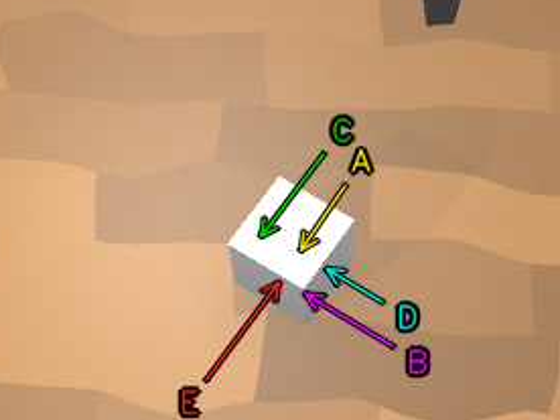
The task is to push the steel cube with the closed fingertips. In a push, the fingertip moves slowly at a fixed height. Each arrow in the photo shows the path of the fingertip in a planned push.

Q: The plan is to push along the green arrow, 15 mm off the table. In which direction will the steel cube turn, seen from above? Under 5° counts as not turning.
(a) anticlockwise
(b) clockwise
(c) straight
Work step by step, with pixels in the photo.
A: The push goes from (323, 153) to (261, 236).
In the photo, it goes mostly down.
The center of mass is at (292, 252).
The push's line passes left of the center of mass.
Pushing down, left of the center of mass, turns it counterclockwise.
Answer: a
